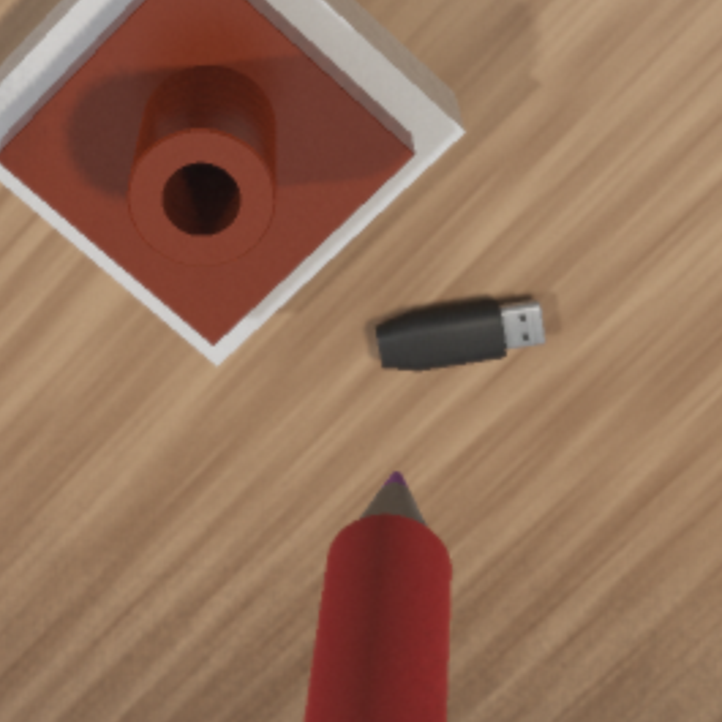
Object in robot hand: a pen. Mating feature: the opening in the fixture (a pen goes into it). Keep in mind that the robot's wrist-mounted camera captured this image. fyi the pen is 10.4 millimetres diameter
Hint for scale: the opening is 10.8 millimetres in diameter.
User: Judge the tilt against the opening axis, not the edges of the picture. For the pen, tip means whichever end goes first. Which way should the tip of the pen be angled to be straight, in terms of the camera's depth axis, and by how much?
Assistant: Away from the camera, 2°
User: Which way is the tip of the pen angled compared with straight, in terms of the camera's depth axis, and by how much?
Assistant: Toward the camera, 2°
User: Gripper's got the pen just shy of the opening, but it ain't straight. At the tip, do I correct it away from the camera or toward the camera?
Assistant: Away
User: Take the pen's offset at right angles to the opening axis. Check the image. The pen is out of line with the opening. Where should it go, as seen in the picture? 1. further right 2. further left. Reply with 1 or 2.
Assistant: 2
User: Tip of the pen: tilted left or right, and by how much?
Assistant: Right by 6°
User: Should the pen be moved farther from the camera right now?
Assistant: Yes
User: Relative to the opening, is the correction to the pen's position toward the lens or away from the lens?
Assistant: Away from the lens
